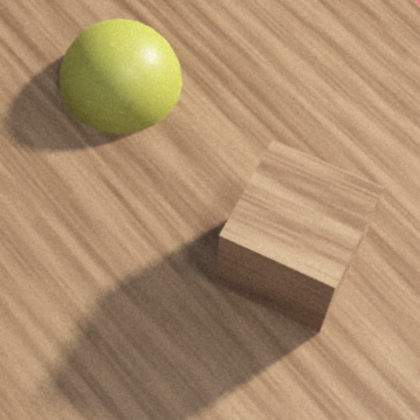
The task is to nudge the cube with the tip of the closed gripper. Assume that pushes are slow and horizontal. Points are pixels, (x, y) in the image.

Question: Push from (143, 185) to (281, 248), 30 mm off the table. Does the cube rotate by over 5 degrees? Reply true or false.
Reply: true
